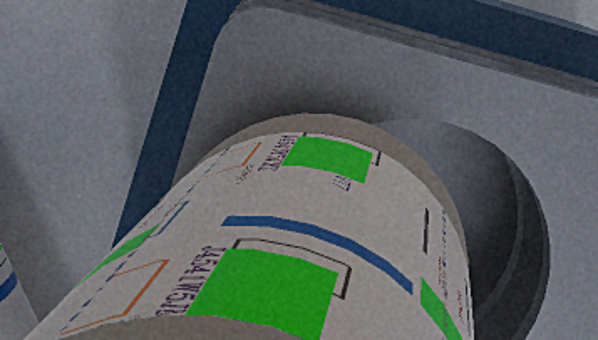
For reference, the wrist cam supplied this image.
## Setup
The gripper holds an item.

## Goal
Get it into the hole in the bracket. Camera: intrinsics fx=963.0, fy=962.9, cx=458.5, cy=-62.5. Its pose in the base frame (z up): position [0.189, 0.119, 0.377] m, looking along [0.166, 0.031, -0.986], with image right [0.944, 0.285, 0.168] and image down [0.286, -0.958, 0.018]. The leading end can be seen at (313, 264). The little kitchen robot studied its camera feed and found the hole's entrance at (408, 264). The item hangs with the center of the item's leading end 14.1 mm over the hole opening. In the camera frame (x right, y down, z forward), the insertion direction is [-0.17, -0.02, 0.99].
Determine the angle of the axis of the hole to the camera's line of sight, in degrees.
21 degrees
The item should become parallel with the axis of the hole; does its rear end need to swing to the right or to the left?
Right
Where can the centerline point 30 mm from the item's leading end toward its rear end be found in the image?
(291, 324)
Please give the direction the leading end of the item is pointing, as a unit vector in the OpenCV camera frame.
[-0.02, -0.02, 1.00]
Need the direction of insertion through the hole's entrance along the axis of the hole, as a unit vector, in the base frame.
[0.00, 0.00, -1.00]
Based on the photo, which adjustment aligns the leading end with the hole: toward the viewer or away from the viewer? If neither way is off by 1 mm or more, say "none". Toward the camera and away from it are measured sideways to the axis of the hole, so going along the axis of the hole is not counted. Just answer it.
Away
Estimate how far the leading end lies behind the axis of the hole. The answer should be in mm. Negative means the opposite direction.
-10.5
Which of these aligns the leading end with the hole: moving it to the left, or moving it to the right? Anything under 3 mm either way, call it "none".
Right
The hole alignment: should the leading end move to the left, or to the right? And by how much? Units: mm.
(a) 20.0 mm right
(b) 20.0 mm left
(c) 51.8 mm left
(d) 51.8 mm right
a
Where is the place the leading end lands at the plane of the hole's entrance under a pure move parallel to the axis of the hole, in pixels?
(312, 242)
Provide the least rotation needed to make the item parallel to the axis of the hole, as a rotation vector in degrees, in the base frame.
[-3, 8, 0]
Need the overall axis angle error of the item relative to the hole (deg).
9 degrees
